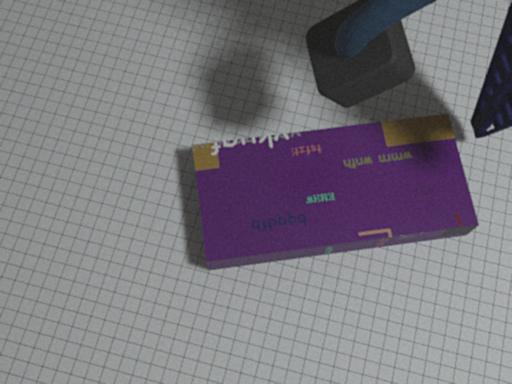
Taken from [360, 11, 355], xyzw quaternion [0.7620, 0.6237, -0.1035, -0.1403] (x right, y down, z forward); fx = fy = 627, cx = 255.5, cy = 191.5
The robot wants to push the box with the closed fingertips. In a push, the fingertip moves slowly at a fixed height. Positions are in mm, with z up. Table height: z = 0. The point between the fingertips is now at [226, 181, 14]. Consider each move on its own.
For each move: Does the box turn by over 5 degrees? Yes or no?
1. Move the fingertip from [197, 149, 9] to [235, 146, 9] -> Yes
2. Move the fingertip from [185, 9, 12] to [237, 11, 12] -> Yes
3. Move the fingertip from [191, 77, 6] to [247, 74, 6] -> Yes
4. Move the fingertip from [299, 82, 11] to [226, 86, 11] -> No
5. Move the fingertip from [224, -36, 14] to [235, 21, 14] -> No
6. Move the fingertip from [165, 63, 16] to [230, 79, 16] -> No
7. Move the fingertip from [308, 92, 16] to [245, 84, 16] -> No
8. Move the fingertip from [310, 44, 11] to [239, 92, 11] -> No
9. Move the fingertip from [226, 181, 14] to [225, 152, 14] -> No
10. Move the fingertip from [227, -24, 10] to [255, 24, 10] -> Yes
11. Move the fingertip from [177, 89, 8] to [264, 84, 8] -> No
